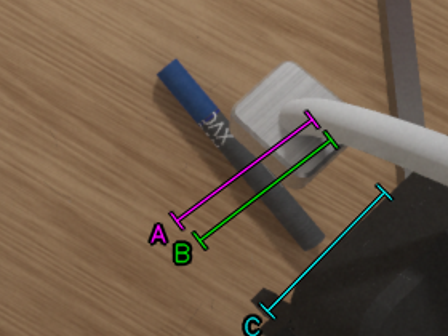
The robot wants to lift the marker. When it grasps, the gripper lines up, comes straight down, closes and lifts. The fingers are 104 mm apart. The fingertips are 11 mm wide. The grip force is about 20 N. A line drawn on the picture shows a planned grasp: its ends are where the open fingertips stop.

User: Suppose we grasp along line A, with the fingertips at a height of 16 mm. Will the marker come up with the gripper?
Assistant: No.
